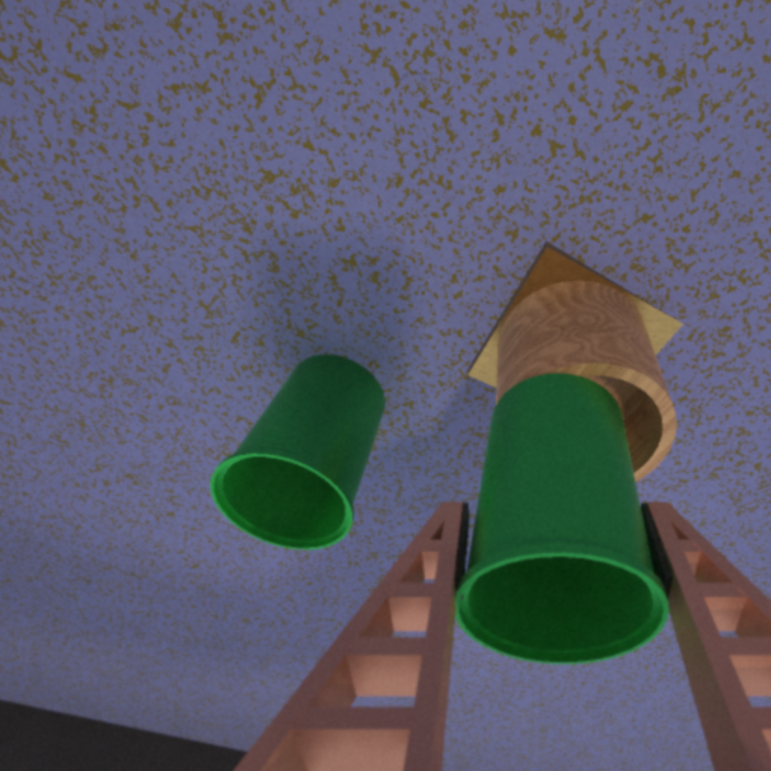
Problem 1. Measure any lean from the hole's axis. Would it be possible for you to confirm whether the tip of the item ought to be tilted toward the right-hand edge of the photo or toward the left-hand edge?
It ought to be tilted toward the left-hand edge.
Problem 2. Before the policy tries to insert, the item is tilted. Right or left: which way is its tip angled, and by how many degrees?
Right, 3.1 degrees
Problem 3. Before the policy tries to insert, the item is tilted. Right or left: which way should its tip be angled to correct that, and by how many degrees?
Left, 3.1 degrees
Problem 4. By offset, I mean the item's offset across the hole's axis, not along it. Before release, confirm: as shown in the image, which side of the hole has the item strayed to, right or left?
Left
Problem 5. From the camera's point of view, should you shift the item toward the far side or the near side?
The far side
